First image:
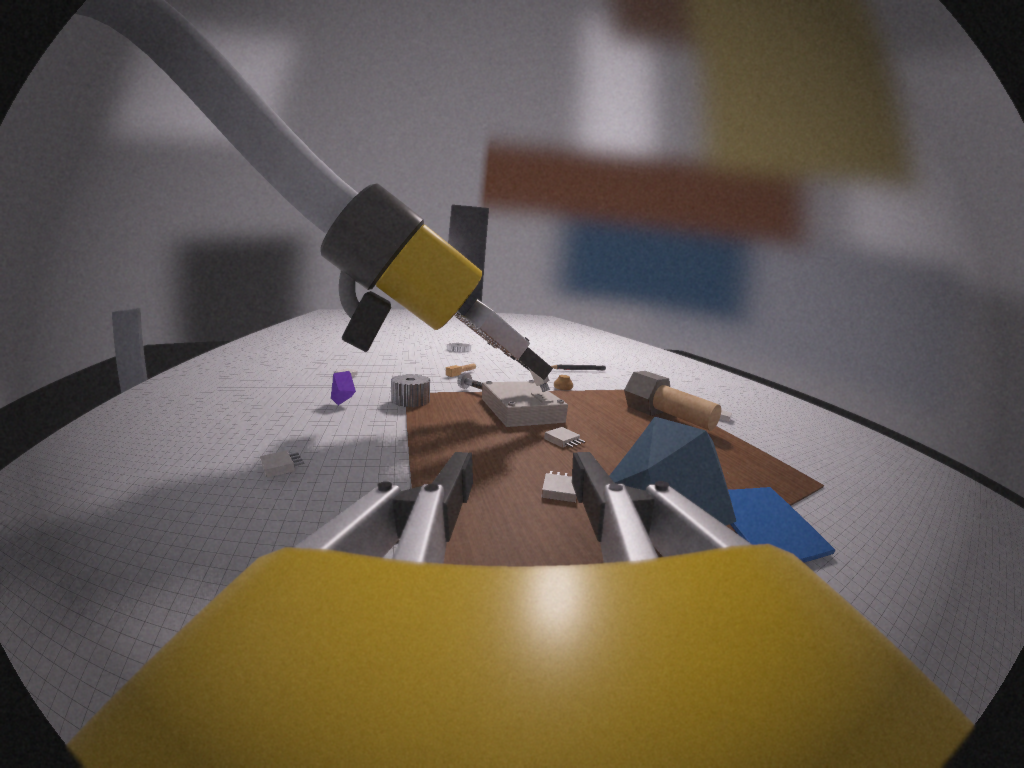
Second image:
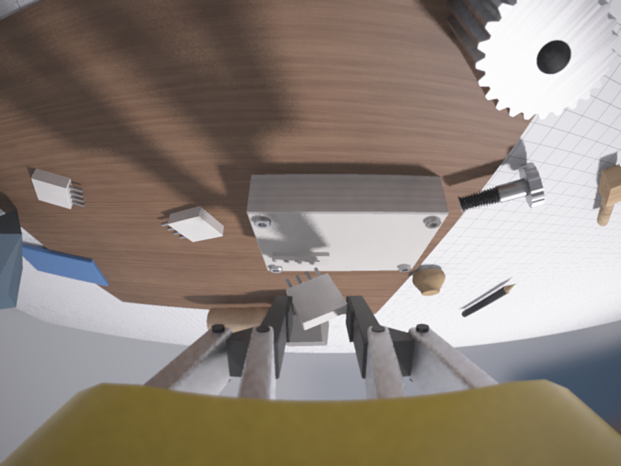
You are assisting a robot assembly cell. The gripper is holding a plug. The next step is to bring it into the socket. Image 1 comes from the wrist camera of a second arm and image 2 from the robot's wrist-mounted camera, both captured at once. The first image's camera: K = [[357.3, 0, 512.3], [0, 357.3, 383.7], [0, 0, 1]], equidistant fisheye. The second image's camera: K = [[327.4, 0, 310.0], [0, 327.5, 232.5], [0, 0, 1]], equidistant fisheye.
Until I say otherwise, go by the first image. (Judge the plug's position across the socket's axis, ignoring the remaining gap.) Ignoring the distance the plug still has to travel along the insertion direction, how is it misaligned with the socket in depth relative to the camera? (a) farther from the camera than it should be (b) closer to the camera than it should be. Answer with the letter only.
a

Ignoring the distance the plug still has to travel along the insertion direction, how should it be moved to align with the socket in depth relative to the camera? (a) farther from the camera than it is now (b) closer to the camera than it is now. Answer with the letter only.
b

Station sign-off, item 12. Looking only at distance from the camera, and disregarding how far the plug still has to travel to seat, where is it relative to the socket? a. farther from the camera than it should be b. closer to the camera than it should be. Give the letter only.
a

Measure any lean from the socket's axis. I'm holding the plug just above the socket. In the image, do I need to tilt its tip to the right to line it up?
No

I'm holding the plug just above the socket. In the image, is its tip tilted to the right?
Yes

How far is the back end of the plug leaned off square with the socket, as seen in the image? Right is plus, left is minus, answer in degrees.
-30°

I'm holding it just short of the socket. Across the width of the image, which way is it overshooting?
To the right.

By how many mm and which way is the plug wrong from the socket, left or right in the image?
3.5 mm right

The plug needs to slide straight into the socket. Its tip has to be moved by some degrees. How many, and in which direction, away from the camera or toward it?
13 degrees, away from the camera.

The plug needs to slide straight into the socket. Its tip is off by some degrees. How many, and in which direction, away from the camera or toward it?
13 degrees, toward the camera.

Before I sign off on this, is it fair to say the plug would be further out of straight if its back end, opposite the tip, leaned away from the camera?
Yes
